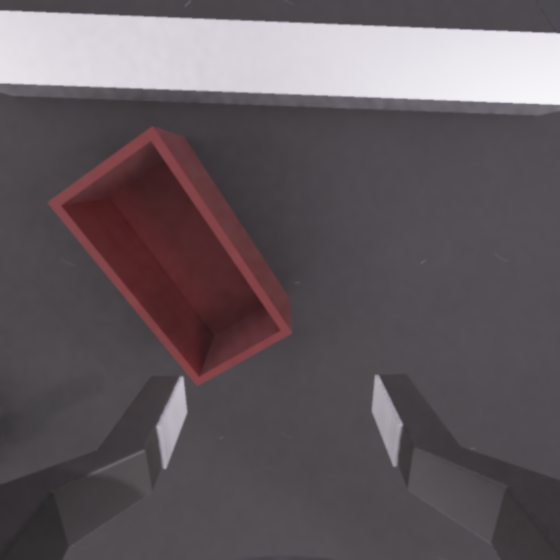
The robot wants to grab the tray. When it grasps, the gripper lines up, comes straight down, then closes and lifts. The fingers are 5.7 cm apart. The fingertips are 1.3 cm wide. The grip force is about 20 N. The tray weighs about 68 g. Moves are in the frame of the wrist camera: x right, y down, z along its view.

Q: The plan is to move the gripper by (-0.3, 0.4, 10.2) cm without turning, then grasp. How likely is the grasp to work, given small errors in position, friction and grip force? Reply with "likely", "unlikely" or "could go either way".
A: unlikely

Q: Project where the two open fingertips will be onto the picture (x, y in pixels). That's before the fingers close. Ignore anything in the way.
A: (227, 344) and (322, 344)

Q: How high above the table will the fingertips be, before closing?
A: 1.5 cm

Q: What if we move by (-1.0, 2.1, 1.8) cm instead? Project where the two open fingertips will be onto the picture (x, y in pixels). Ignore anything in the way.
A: (170, 435) and (330, 434)

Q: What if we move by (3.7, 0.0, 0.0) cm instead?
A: (305, 394) and (493, 392)

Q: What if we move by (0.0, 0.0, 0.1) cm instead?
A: (186, 391) and (372, 389)

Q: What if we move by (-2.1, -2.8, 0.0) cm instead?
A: (115, 302) and (303, 301)

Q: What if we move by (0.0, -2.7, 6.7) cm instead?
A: (222, 295) and (336, 294)

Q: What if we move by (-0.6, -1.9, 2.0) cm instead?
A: (184, 323) and (342, 321)

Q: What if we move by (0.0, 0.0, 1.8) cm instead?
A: (199, 377) and (359, 376)
